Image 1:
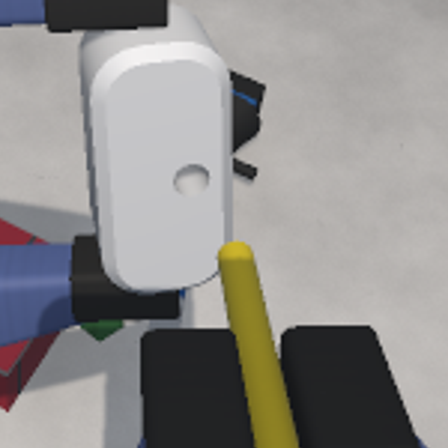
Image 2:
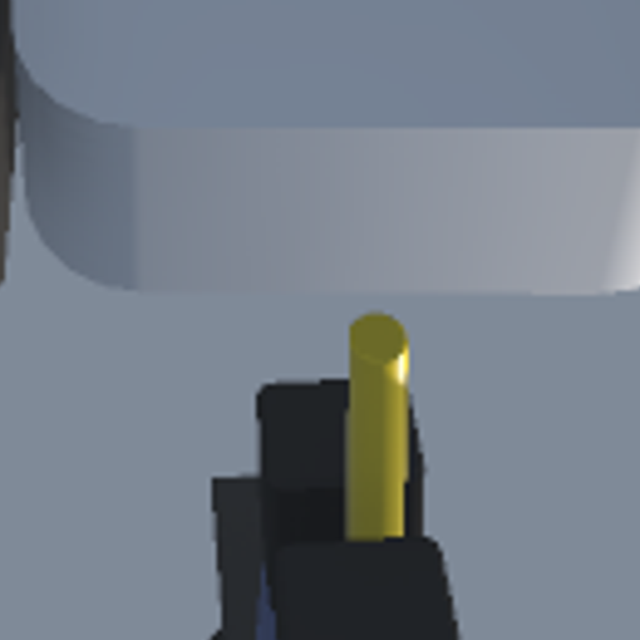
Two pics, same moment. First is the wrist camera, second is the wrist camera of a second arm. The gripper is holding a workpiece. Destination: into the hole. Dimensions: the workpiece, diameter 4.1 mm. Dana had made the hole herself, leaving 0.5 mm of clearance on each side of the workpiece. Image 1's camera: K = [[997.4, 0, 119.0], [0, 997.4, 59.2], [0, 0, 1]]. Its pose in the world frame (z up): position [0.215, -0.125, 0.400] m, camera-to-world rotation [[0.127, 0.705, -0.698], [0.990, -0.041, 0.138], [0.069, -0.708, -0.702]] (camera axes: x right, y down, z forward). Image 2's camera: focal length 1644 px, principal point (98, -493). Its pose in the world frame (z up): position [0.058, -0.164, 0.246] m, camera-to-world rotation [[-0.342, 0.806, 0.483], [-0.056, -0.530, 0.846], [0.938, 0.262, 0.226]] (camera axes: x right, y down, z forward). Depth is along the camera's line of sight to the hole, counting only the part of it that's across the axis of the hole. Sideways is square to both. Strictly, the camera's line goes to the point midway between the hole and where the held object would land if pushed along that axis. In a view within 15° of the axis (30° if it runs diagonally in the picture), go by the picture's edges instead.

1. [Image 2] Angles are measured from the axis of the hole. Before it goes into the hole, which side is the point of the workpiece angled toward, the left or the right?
It's angled toward the left.

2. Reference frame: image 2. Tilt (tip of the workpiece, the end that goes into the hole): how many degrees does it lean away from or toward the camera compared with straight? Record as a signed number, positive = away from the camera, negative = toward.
7°

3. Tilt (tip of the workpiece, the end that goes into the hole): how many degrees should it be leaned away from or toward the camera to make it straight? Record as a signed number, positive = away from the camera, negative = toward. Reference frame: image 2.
-7°
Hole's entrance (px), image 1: (191, 180)
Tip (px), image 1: (235, 255)
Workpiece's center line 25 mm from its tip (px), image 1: (266, 410)
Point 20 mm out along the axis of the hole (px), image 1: (227, 267)
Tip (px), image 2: (378, 336)
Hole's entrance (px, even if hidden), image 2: (337, 117)
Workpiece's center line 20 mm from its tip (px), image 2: (375, 522)
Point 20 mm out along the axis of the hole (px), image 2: (321, 305)
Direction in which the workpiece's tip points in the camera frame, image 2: [-0.06, -0.91, -0.41]
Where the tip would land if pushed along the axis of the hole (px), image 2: (404, 117)
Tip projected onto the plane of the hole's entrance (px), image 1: (191, 153)

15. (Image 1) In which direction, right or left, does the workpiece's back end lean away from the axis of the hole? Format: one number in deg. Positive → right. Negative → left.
-7

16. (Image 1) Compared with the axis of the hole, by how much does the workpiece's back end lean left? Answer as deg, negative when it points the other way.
7

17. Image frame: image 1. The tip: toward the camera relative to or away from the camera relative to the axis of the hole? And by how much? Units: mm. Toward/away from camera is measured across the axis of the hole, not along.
Toward, 3.9 mm

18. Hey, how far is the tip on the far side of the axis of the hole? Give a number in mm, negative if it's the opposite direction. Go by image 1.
-3.9

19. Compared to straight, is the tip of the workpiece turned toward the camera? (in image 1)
No

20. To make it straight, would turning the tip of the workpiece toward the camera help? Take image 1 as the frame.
Yes
